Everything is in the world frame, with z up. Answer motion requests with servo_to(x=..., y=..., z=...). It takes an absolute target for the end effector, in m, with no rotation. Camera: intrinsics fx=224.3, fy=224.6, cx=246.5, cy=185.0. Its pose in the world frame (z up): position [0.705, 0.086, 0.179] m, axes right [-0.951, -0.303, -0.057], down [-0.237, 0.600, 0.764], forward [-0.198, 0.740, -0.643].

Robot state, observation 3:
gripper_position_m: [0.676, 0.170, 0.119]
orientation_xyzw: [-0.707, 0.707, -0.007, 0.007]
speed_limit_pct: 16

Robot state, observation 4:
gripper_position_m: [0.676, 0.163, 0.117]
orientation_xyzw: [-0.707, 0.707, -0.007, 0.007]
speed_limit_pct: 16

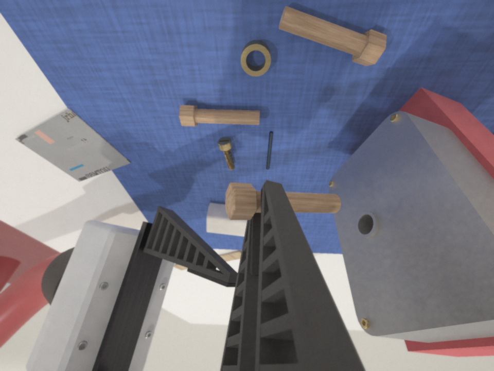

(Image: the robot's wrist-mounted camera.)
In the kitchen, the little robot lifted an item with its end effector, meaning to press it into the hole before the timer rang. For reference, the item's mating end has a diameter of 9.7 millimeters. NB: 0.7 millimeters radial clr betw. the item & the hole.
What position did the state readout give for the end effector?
[0.676, 0.163, 0.117]
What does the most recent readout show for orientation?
[-0.707, 0.707, -0.007, 0.007]
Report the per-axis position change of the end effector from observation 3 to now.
[0.000, -0.007, -0.002]
